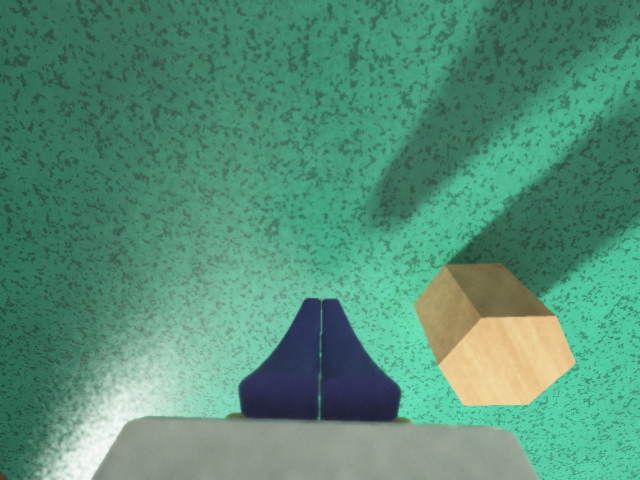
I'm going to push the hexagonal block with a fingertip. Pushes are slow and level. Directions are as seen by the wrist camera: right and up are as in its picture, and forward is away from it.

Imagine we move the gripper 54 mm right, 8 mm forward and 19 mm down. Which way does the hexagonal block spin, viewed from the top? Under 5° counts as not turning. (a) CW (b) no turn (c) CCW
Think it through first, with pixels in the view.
The push goes from (321, 312) to (454, 354).
In the view, it goes mostly right.
The center of mass is at (483, 330).
The push's line passes below the center of mass.
Pushing right, below the center of mass, turns it counterclockwise.
Answer: c

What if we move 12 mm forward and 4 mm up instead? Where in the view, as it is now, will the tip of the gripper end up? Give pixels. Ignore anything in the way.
(321, 297)

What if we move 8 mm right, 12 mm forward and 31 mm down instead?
(339, 379)

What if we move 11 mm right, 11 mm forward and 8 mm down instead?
(347, 324)
